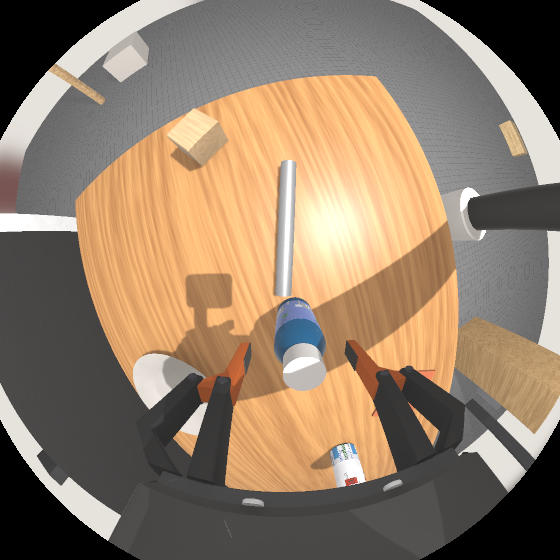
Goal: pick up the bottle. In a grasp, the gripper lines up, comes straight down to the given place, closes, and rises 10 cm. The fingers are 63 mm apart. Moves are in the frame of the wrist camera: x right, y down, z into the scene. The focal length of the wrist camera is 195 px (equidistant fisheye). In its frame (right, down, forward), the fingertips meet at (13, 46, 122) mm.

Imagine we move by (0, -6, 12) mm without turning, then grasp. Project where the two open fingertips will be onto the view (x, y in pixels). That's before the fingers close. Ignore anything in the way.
(253, 335) and (340, 333)

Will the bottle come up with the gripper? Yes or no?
No

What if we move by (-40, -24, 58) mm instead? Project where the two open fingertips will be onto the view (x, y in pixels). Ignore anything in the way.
(218, 302) and (284, 302)
